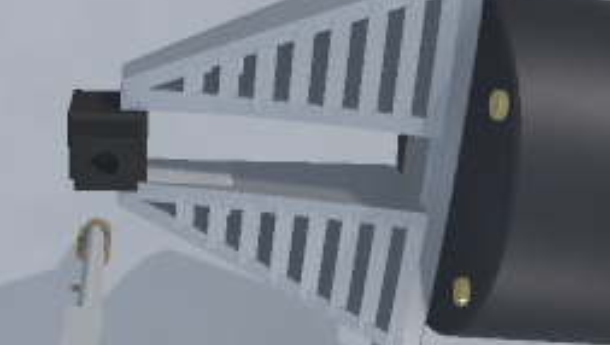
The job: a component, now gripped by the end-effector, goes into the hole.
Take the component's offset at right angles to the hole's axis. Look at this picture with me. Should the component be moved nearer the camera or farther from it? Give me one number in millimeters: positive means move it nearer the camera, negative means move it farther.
+3.0 mm
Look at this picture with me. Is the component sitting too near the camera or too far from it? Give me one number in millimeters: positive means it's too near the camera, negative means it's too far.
-3.0 mm
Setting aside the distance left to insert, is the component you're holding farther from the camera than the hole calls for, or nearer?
Farther
